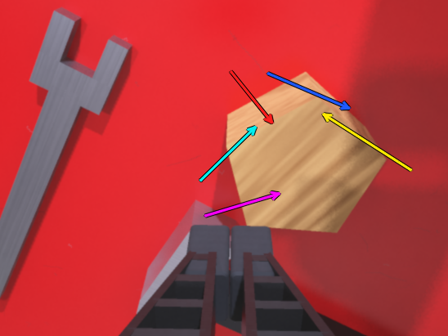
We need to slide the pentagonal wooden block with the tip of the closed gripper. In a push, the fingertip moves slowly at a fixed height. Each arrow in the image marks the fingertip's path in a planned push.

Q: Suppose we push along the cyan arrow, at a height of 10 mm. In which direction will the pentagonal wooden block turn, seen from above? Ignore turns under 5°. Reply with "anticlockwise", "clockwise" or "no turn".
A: clockwise
